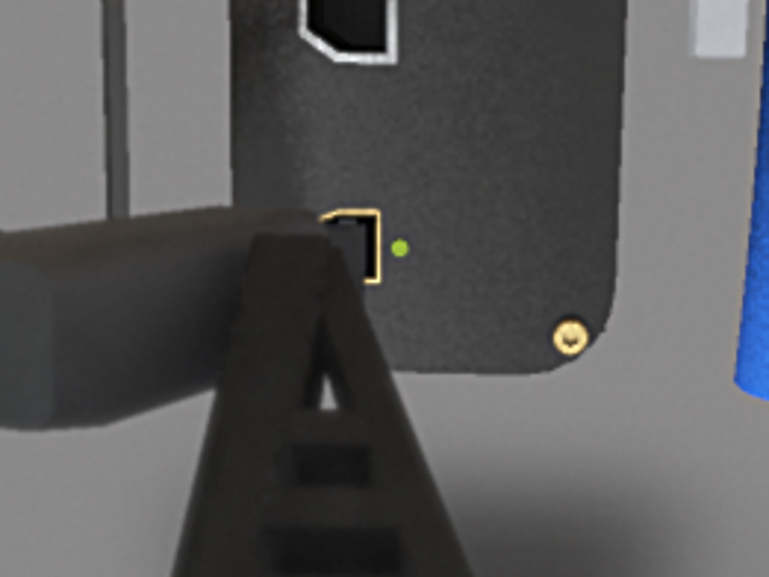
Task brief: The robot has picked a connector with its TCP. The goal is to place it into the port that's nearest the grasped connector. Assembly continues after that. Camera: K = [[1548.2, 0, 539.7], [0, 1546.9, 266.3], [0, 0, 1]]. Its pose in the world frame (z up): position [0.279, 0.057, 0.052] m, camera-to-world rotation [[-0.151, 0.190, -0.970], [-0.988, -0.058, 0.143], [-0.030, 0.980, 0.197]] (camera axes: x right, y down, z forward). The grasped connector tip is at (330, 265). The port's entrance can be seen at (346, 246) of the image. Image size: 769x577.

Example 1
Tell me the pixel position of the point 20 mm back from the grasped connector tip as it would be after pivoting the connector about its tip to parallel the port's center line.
(299, 315)
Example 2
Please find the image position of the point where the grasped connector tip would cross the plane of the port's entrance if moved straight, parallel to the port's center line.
(377, 189)
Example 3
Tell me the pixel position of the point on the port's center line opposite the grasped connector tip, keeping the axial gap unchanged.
(289, 340)
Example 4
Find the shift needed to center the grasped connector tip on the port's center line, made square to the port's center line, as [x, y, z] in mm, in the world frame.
[0.6, 3.8, 7.2]
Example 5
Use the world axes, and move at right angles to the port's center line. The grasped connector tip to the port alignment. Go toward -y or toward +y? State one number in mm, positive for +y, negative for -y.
3.8
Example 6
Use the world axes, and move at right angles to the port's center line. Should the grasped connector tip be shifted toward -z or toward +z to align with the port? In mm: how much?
7.2 mm +z
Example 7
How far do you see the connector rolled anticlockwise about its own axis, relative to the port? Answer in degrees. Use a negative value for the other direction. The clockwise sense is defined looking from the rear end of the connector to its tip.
0.7
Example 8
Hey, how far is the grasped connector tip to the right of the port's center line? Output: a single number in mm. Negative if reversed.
4.0
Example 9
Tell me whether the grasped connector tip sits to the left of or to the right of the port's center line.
right
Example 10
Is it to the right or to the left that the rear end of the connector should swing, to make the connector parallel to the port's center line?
right
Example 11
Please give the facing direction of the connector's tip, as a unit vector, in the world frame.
[-0.98, -0.19, 0.07]
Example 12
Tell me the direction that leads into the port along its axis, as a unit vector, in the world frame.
[-0.99, 0.16, 0.00]
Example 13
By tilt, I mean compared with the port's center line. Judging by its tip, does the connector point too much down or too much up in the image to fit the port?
down
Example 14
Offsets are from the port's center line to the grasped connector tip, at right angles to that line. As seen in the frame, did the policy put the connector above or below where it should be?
Above
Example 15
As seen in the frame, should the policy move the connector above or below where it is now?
Below
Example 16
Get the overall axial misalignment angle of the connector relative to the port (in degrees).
21.0
